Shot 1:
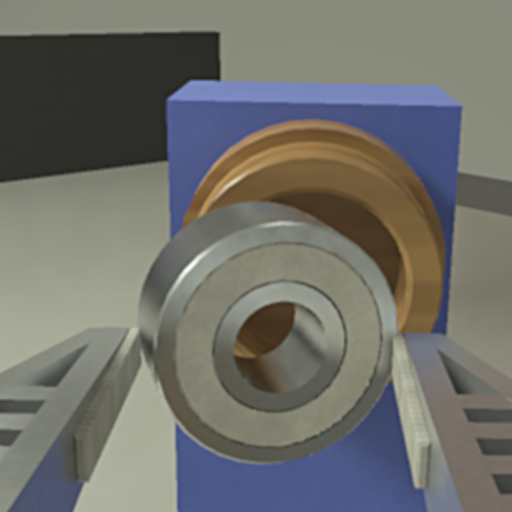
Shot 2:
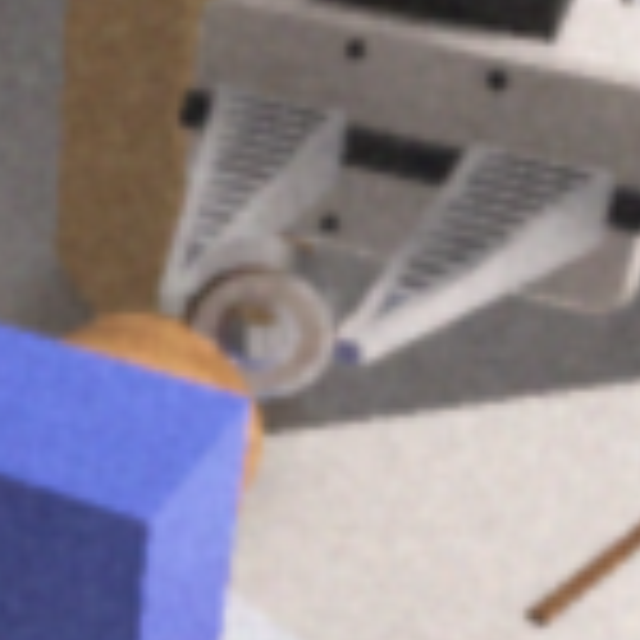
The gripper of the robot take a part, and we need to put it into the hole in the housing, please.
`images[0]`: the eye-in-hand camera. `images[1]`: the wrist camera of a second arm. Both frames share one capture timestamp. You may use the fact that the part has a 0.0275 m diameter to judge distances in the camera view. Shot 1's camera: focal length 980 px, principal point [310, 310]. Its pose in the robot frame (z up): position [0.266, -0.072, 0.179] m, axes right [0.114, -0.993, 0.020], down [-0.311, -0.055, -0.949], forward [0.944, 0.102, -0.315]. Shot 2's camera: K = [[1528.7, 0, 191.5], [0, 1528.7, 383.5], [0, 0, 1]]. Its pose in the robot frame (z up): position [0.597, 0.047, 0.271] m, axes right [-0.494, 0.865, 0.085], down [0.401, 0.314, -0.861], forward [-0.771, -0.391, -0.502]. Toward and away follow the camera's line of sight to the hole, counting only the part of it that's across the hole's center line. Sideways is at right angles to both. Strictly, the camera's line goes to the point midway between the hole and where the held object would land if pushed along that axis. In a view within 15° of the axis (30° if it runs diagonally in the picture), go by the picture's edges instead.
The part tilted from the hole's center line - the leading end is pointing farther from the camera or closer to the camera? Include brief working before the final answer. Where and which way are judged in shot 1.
Leading end at [253, 315]
10 mm back along its center line: [275, 341]
If it were straight, that would be at [248, 345]
The difference has a component of 4.3 px closer to the camera
At about 8.56 px/mm, that's 4.3 / 8.56 = 0.5 mm
Its rear end leans asin(0.5 / 10) = 3° that way, so its leading end points farther from the camera
Final answer: Farther
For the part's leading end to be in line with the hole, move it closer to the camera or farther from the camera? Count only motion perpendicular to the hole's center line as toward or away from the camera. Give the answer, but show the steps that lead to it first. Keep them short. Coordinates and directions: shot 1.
Shot 1: leading end at [253, 315], hole at [311, 287]
Shot 2: leading end at [257, 333], hole at [153, 419]
Let g be the gap along the axis, d the offset away from shot 1's camera, and s the offset to the right in shot 1
s ≈ -7.4 mm
In shot 1 it looks 3.4 mm out along the axis: 0.29 g + 0.95 d + 0.08 s = 3.4
In shot 2 it looks 24.0 mm out along the axis: 0.61 g - 0.65 d - 0.45 s = 24.0
Solving: g = 28.9 mm, d = -4.6 mm
Final answer: Farther
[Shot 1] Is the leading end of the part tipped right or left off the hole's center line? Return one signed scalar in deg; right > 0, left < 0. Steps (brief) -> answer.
Leading end at [253, 315]
10 mm back along its center line: [275, 341]
If it were straight, that would be at [248, 345]
The difference has a component of 27.0 px right
At about 9.13 px/mm, that's 27.0 / 9.13 = 3.0 mm
Its rear end leans asin(3.0 / 10) = 17° that way, so its leading end points left
Final answer: -17
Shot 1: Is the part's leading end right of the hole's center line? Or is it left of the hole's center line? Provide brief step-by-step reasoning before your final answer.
Leading end at [253, 315], hole at [311, 287]
Gap along the axis ≈ 28.8 mm
Pushed straight in, it lands at [264, 253]
Its miss has a component of 49.8 px left
Scale that way ≈ 6.77 px/mm
Offset = 49.8 / 6.77 = 7.4 mm
Final answer: Left
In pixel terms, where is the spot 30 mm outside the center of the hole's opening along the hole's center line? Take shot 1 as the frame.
[311, 360]
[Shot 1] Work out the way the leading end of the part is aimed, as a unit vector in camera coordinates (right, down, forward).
[-0.30, -0.28, 0.91]
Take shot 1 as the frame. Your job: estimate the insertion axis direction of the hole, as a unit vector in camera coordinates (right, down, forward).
[0.00, -0.32, 0.95]
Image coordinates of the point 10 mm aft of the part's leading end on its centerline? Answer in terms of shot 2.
[260, 307]
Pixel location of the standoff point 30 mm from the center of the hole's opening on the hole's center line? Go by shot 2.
[220, 345]
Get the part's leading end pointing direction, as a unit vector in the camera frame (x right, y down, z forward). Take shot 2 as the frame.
[-0.10, 0.52, -0.85]
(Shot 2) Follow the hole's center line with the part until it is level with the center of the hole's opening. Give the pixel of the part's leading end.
[194, 405]
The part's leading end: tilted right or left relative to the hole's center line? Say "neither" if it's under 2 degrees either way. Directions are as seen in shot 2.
Right
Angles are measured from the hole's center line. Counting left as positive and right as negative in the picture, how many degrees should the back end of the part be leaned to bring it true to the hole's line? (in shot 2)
-16°
